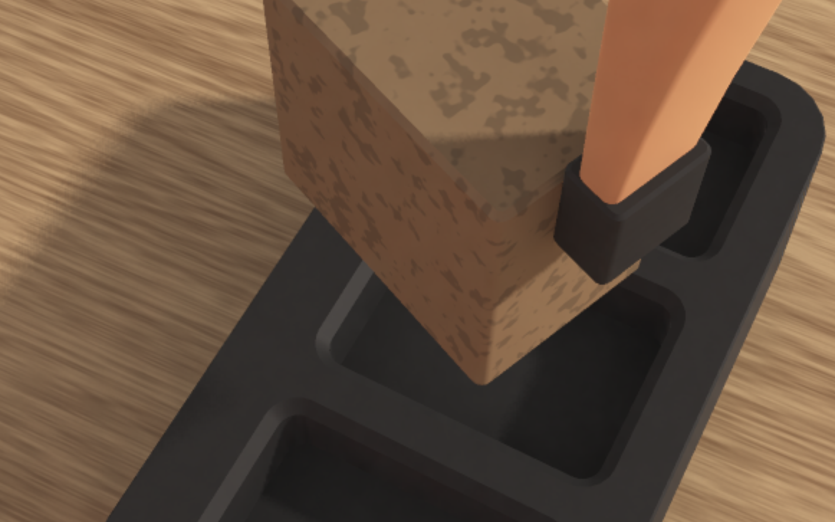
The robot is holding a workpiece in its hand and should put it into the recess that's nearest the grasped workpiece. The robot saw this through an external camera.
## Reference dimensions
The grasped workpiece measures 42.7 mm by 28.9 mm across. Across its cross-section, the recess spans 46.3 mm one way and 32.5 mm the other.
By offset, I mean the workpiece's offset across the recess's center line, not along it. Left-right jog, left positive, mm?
-6.6 mm

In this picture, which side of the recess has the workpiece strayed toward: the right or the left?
It has strayed toward the left.

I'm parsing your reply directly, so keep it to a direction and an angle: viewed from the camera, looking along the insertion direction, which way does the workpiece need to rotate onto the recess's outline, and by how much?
counterclockwise 23°

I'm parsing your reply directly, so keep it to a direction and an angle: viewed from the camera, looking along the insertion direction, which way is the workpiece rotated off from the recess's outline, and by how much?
clockwise 23°

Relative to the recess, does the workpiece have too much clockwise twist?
Yes.

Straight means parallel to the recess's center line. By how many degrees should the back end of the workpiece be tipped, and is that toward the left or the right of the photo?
2°, toward the left.

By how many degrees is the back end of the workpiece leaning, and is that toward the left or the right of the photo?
2°, toward the right.

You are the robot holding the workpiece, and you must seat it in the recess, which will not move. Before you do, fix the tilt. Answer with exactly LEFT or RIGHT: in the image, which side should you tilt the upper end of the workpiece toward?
LEFT
